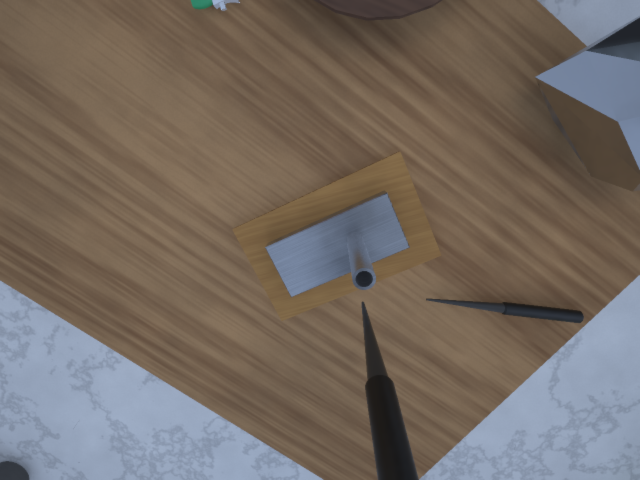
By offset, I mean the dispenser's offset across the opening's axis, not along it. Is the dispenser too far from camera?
Yes
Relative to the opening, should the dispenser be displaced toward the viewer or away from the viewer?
Toward the viewer
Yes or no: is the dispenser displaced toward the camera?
No
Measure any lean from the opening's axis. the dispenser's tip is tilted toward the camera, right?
yes
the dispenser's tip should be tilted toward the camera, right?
no
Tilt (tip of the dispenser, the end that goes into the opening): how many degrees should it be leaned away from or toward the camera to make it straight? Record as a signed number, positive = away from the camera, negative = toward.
2°
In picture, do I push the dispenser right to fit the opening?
Yes
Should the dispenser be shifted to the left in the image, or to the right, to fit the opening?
It should be shifted to the right.
